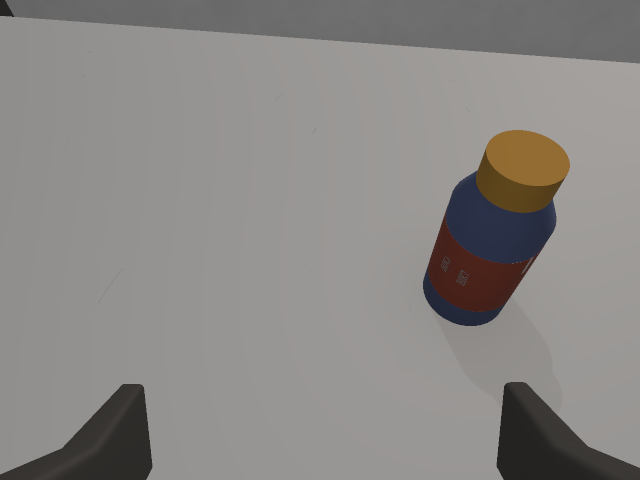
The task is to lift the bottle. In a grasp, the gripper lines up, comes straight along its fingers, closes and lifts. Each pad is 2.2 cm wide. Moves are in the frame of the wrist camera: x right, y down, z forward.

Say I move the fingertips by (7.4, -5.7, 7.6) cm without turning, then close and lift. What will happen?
It's held firmly, and lifts cleanly.

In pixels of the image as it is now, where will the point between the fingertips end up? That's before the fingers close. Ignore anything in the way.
(514, 199)

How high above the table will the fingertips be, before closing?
6.9 cm

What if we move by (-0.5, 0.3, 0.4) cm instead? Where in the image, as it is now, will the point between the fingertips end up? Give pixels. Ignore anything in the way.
(301, 435)
